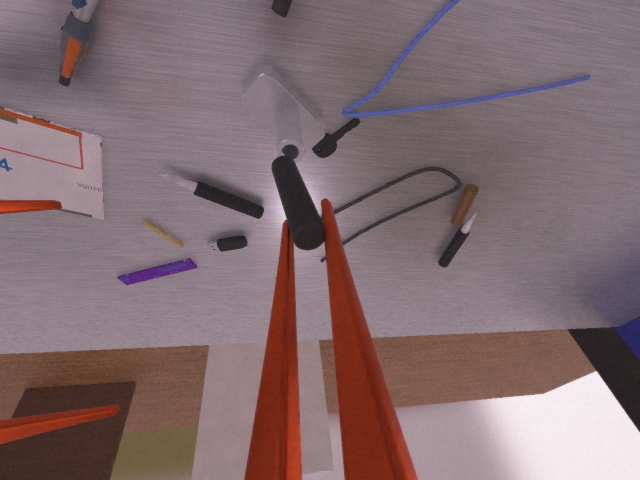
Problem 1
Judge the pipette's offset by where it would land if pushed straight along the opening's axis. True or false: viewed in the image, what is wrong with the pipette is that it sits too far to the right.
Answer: False
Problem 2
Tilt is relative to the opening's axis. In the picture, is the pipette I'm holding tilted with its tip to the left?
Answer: Yes
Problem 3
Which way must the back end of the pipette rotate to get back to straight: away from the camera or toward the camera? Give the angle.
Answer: Away from the camera, 10°
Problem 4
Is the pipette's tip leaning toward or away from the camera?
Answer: It's leaning away from the camera.
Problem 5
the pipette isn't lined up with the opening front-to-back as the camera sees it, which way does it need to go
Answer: back, away from the camera
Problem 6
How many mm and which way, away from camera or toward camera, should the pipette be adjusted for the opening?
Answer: 6 mm away from the camera.
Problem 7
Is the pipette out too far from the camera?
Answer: No
